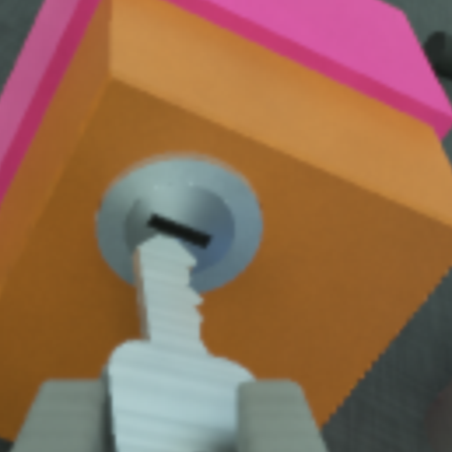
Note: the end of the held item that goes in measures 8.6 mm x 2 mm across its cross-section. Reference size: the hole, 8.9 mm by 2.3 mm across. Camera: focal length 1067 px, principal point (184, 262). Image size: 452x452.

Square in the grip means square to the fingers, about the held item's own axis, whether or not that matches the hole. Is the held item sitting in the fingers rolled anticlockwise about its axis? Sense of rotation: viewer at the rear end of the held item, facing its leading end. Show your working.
Across its leading end, its midline runs from (154, 240) to (172, 245)
Square in the fingers, that would run from (153, 243) to (173, 242)
So it's rolled about 26° clockwise
Answer: No
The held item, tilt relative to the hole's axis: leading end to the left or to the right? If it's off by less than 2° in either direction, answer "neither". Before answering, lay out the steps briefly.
Leading end at (163, 242)
30 mm back along its center line: (191, 433)
If it were straight, that would be at (171, 405)
The difference has a component of 19.1 px to the right
At about 9.23 px/mm, that's 19.1 / 9.23 = 2.1 mm
Its rear end leans asin(2.1 / 30) = 4° that way, so its leading end points to the left
Answer: Left
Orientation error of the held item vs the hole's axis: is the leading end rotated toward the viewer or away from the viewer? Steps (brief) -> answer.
If it were straight, the held item would be seen about 35° from end-on
It's seen about 45° from end-on
Its rear end leans 45 - 35 = 10° away from the viewer, so its leading end points toward the viewer
Answer: Toward
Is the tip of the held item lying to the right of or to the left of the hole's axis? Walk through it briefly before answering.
Leading end at (163, 242), hole at (179, 230)
Gap along the axis ≈ 2.3 mm
Pushed straight in, it lands at (163, 232)
Its miss has a component of 16.4 px to the left
Scale that way ≈ 7.62 px/mm
Offset = 16.4 / 7.62 = 2.2 mm
Answer: Left
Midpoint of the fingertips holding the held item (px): (171, 409)
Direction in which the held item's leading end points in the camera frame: [-0.12, -0.71, 0.69]
